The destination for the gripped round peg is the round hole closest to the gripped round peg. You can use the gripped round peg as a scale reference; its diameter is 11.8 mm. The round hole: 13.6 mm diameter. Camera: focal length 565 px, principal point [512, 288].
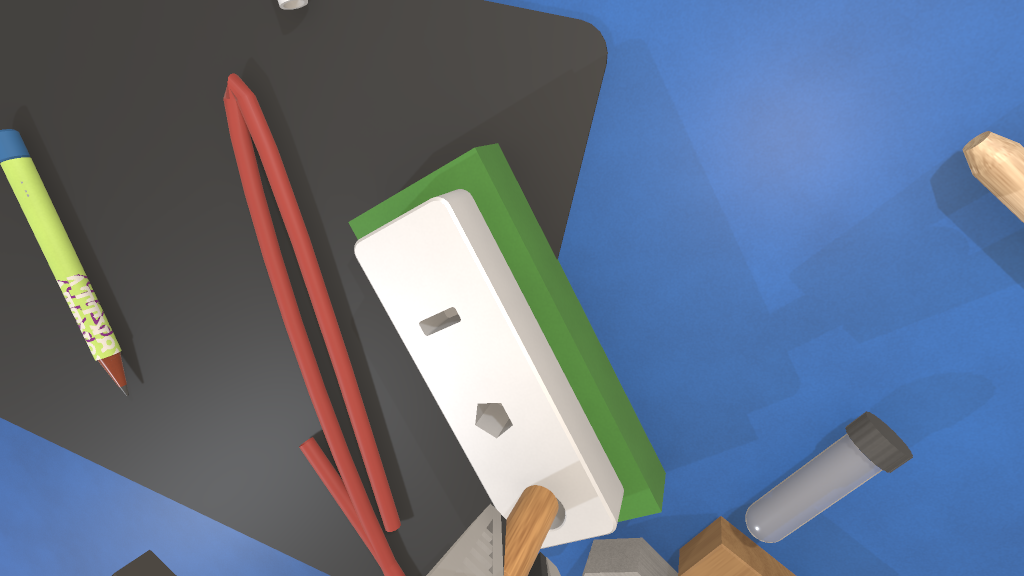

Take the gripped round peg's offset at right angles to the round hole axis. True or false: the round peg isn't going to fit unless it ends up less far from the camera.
False

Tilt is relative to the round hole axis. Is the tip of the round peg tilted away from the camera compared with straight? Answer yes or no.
yes

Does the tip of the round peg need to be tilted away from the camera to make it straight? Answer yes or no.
no

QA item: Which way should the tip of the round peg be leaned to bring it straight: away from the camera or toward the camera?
The tip should be leaned 3° toward the camera.

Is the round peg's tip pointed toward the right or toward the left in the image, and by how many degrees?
Toward the right, 3°

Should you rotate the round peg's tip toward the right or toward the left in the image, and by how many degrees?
Toward the left, 3°

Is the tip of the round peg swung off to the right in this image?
Yes.

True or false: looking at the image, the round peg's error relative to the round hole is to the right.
False

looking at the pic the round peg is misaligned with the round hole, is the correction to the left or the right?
to the right

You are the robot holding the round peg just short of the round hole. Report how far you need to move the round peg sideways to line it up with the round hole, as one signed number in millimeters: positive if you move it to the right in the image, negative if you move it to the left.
+1.9 mm
